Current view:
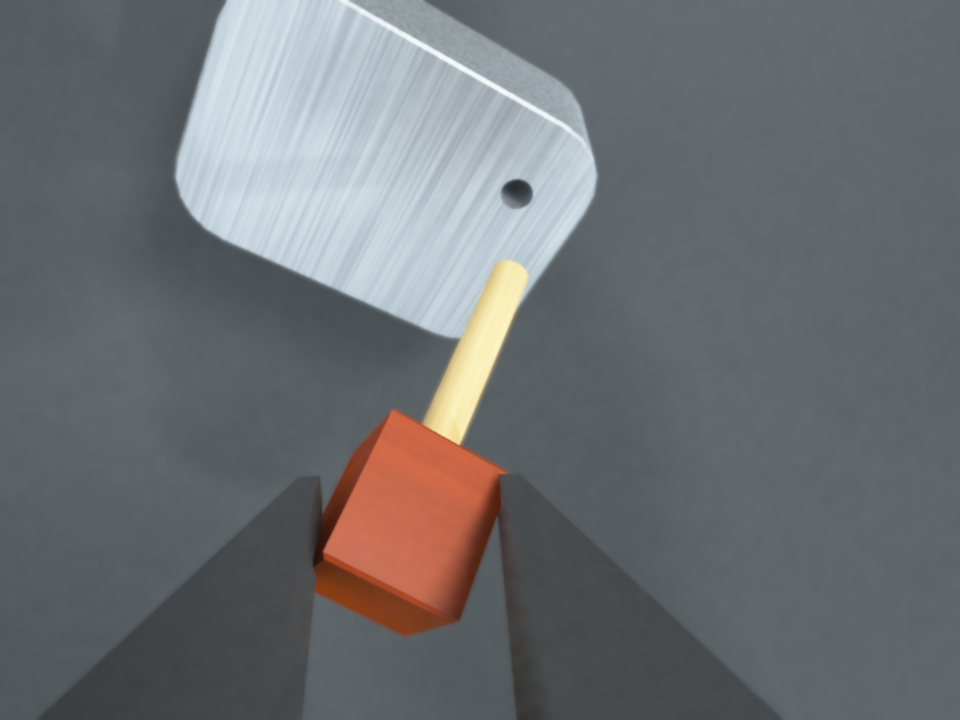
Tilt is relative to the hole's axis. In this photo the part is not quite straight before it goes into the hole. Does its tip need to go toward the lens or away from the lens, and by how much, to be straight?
Away from the lens, 14.8°

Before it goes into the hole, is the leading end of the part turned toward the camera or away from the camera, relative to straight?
toward

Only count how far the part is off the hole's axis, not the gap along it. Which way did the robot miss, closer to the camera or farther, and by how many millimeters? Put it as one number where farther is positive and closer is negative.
+0.6 mm

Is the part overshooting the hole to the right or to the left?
left

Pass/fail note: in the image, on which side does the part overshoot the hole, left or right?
Left

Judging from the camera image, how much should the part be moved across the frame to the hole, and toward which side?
1.5 mm toward the right

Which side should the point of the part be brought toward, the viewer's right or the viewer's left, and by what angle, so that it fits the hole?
The viewer's left, 19.6°
